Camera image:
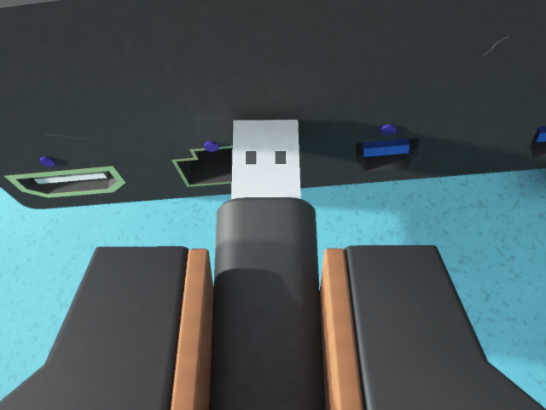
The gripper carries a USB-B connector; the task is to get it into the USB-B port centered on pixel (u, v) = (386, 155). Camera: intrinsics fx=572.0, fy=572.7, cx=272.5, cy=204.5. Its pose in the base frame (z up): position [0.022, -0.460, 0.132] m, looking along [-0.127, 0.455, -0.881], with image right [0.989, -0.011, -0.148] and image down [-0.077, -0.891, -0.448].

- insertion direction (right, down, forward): [-0.01, -0.89, 0.45]

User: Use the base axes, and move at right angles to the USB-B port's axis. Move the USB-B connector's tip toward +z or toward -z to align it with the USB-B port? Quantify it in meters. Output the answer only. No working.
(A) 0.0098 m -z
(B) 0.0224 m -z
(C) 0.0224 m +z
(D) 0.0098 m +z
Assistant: A

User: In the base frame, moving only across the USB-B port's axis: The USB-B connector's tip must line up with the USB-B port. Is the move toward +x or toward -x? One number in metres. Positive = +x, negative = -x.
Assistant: +0.0159

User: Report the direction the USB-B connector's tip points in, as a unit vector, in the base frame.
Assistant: [0.00, 1.00, 0.00]

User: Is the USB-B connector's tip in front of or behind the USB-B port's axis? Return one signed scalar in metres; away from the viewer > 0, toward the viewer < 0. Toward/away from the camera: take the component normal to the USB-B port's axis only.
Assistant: -0.0094
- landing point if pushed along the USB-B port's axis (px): (265, 127)

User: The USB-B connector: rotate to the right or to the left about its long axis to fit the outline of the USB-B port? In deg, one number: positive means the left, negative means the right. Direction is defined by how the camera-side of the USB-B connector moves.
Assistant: +9

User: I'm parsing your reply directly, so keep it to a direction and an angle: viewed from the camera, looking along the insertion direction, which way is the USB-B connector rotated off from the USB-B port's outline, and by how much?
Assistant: clockwise 9°
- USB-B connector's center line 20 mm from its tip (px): (266, 281)

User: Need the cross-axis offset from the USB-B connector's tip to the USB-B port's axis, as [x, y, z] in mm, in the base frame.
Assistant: [15.9, 0.0, -9.8]
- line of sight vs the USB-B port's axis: 59°
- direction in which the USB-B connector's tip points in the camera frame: [-0.01, -0.89, 0.45]

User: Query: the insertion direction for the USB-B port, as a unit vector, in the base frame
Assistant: [0.00, 1.00, 0.00]
